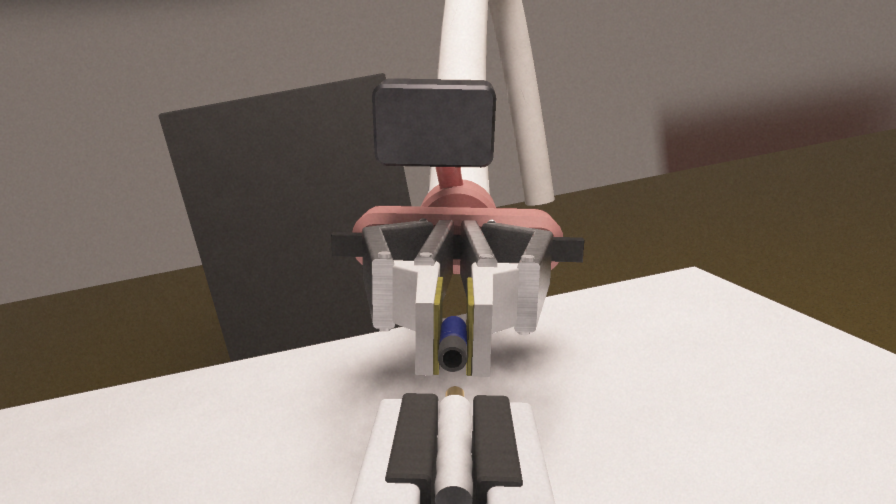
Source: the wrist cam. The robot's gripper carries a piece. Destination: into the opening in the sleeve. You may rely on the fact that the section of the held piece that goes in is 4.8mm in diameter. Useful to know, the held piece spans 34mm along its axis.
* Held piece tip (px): (455, 393)
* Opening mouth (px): (452, 359)
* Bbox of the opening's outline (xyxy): [442, 350, 462, 368]
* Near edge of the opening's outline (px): (452, 350)
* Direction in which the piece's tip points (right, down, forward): [0.02, -0.34, 0.94]
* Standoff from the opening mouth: 13 mm
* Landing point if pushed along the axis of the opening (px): (455, 369)
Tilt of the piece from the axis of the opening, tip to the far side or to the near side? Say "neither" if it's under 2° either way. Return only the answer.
Near side
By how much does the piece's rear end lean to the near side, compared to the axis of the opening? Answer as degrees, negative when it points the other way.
-6
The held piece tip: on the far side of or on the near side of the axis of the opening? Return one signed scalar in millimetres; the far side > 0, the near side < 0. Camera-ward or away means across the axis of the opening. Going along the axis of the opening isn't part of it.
3
